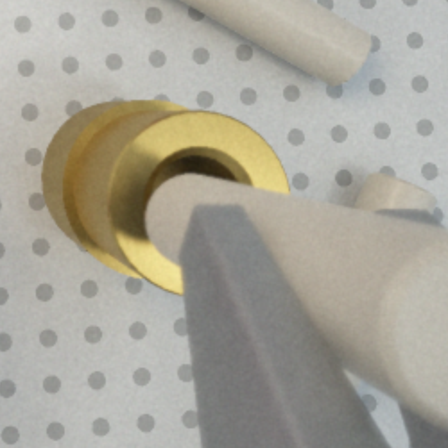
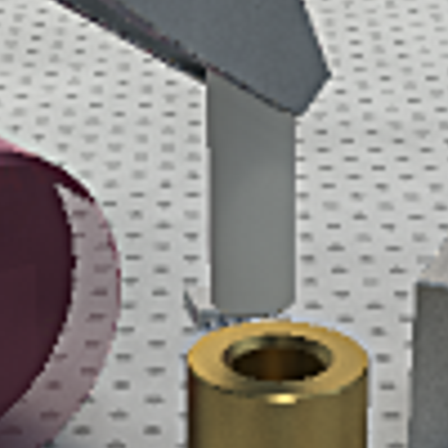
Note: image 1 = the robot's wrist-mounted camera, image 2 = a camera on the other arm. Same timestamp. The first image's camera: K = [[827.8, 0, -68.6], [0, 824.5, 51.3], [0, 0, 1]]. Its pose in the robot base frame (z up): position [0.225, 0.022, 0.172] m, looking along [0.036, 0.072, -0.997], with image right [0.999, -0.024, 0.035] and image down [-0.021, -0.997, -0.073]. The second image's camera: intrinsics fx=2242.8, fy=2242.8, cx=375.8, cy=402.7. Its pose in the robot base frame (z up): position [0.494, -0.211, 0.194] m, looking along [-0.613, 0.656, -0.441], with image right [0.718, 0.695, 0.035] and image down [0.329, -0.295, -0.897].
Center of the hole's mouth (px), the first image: [200, 203]
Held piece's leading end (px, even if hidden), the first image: [190, 220]
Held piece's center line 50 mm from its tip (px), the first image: [382, 297]
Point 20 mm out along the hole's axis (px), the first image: [256, 221]
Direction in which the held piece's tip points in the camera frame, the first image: [0.00, 0.08, 1.00]
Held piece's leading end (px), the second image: [253, 303]
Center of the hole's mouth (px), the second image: [278, 357]
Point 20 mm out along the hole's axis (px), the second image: [280, 236]
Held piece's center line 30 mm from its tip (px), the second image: [251, 114]
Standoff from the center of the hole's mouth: 7.9 mm
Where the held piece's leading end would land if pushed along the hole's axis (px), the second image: [252, 350]
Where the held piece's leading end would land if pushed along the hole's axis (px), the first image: [172, 213]

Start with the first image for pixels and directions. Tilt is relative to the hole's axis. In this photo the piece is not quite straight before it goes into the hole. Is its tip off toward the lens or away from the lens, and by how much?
Away from the lens, 2°

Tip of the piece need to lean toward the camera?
Yes

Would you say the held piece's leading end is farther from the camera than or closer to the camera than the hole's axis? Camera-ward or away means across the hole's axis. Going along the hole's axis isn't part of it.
Closer

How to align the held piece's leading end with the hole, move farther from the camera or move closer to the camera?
Farther

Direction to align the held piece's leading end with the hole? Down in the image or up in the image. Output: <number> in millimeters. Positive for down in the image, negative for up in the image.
-2.7

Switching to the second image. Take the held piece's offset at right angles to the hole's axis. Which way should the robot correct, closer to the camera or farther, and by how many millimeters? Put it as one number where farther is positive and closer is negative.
-2.2 mm

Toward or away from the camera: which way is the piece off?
Away from the camera

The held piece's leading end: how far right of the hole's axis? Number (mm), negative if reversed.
-4.0
